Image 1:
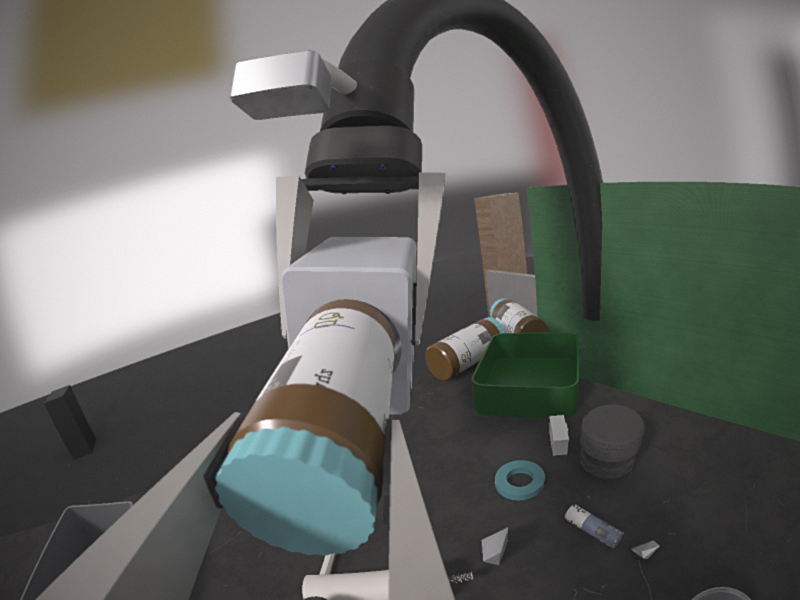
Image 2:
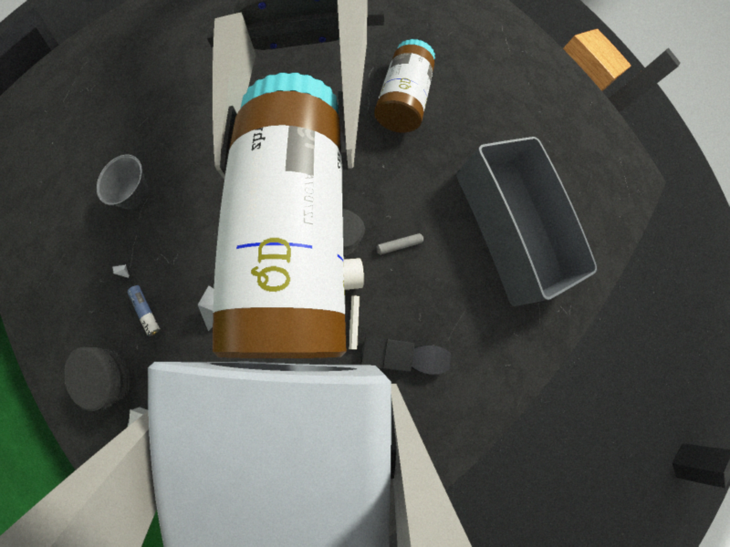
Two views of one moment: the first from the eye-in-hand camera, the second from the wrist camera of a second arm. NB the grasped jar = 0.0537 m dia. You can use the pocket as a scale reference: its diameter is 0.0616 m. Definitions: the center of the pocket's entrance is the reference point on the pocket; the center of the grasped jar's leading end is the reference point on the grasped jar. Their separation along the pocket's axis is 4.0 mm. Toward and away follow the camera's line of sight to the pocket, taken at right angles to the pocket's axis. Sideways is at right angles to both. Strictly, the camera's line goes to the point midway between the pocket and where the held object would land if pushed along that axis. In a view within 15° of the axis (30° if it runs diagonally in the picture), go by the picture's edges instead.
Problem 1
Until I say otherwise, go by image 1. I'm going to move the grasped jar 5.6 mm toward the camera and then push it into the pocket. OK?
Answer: No. That move goes the wrong way. Tilt the grasped jar's rear end 2° left, pivoting on its leading end. Move the grasped jar 5.6 mm away from the camera. Then slide it straight in.
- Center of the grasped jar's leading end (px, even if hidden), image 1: [349, 341]
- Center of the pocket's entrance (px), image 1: [350, 347]
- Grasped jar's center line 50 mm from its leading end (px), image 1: [333, 387]
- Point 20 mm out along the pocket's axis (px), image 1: [344, 363]
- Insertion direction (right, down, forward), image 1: [0.07, -0.33, 0.94]
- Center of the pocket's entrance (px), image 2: [283, 367]
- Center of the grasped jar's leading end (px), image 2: [279, 357]
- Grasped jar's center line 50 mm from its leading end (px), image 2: [280, 238]
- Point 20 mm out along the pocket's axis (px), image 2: [284, 319]
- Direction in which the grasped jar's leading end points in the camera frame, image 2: [0.04, 0.97, -0.23]
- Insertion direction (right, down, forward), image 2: [0.00, 0.97, -0.24]
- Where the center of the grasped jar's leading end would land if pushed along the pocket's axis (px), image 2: [279, 367]
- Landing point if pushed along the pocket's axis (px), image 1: [350, 338]

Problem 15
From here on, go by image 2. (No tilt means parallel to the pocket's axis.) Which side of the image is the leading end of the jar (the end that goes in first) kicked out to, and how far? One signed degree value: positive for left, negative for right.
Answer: -2°

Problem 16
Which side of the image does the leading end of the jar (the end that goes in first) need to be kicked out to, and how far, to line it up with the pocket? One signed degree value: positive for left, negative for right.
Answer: 2°
